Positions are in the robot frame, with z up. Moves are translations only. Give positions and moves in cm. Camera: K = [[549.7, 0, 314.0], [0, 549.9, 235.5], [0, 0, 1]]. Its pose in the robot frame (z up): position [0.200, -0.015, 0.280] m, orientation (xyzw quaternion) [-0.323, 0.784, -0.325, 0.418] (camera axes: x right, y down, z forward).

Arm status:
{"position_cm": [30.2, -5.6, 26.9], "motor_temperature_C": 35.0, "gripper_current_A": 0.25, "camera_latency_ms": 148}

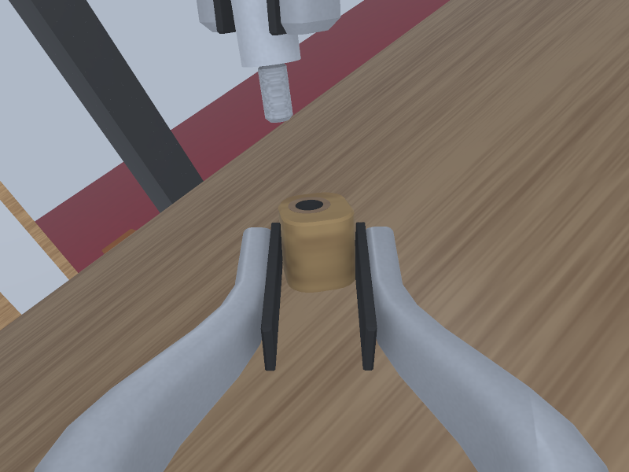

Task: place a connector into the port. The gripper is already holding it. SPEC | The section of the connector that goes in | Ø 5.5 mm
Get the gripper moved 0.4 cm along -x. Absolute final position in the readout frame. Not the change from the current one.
[29.8, -5.6, 26.9]
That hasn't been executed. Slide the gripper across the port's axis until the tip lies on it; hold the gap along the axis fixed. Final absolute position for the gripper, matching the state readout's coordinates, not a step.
[30.1, -6.1, 26.7]
